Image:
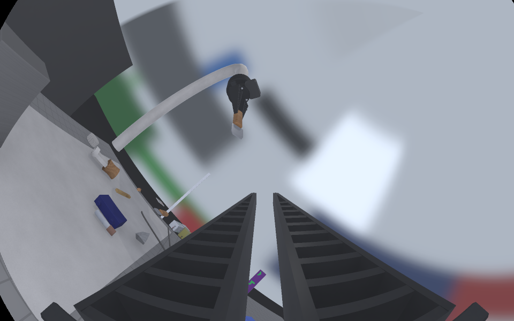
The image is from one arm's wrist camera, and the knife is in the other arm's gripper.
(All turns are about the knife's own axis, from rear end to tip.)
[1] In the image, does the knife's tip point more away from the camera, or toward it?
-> Toward
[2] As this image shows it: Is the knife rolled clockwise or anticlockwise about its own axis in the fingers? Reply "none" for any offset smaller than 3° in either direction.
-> Anticlockwise
